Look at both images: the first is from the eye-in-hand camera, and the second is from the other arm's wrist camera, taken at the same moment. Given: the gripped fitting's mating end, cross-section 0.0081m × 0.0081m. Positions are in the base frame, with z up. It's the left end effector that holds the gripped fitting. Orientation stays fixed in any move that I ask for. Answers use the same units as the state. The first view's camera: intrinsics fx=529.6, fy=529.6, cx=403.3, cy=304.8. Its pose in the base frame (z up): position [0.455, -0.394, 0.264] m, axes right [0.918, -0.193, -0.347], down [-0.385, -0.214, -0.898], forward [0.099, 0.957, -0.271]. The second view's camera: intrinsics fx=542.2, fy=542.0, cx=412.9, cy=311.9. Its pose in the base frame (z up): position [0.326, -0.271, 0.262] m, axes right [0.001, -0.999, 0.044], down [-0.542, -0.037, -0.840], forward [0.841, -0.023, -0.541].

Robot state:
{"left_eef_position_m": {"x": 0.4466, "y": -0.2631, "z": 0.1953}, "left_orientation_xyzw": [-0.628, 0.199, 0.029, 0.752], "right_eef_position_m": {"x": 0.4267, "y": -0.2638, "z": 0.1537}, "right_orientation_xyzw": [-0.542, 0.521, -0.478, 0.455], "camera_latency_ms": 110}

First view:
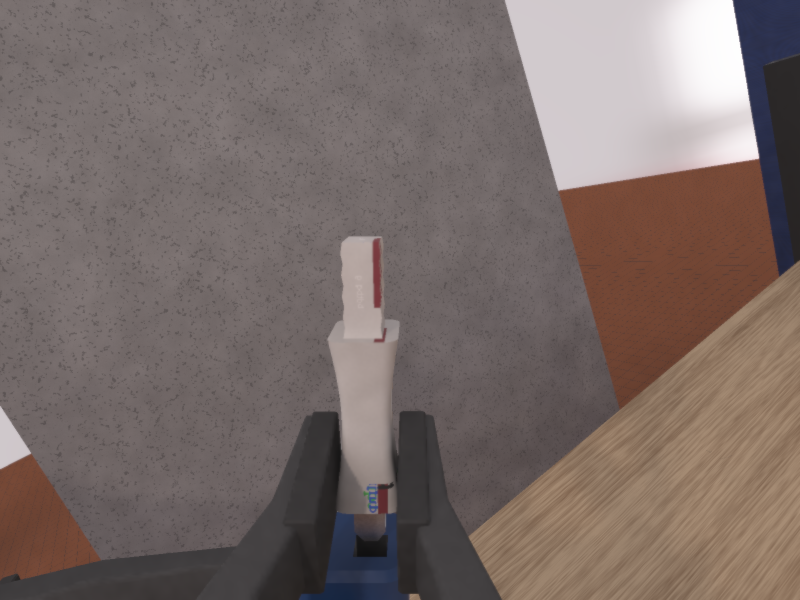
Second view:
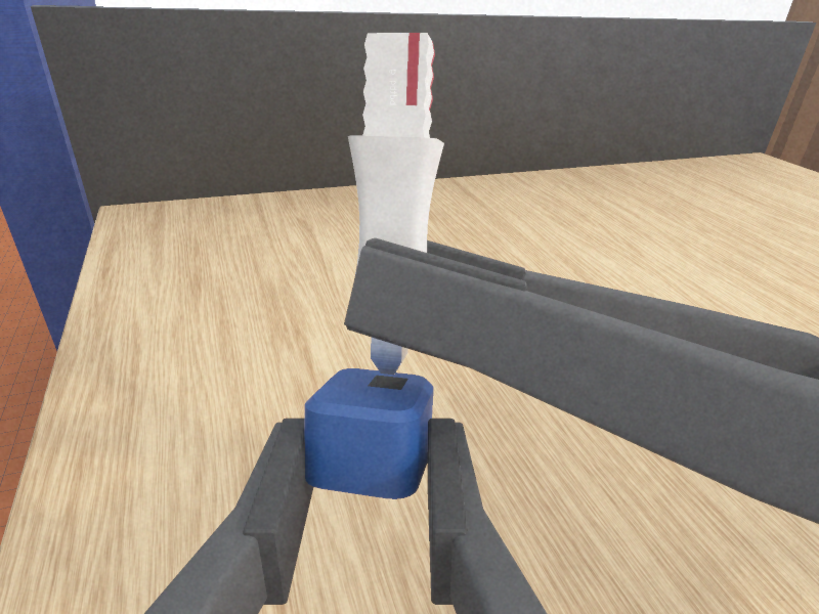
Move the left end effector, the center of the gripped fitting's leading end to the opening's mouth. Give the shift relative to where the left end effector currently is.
{"x": -0.0011, "y": 0.0001, "z": -0.0025}

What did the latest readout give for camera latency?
110 ms

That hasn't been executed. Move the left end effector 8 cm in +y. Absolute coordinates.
{"x": 0.4466, "y": -0.1831, "z": 0.1953}
